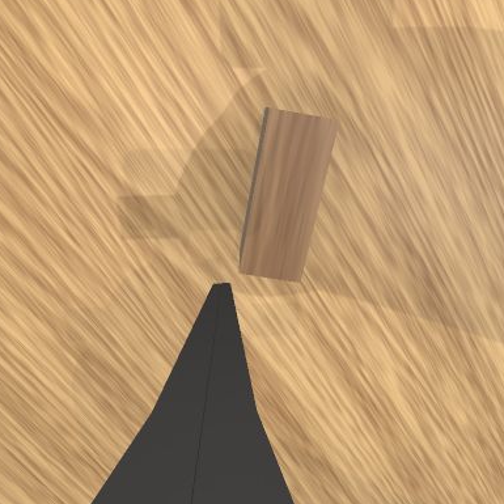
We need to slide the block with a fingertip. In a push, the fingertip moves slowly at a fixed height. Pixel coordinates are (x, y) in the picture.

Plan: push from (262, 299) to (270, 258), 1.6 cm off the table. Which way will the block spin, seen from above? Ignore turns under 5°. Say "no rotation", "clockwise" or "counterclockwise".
no rotation
